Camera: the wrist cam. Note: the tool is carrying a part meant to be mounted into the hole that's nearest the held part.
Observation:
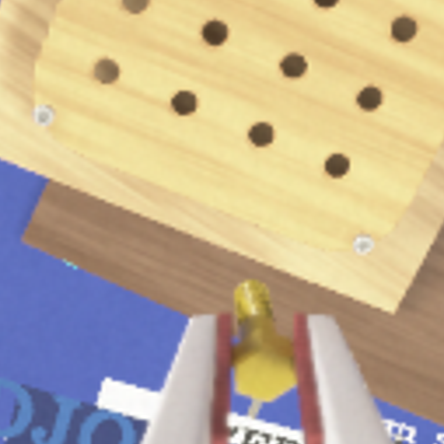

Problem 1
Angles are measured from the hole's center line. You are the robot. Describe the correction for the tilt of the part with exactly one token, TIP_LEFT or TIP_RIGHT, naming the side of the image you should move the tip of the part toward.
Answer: TIP_RIGHT
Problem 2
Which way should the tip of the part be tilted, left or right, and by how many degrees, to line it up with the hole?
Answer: Right, 5 degrees
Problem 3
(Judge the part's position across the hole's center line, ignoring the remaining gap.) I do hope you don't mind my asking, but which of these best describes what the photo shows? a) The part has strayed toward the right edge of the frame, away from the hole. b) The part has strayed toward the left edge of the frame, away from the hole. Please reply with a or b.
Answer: b
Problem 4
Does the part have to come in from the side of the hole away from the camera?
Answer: No
